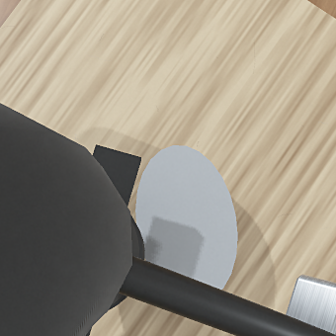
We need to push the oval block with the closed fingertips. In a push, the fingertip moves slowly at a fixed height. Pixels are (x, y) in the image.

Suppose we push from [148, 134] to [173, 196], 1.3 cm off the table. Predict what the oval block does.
It slides along with almost no turn.
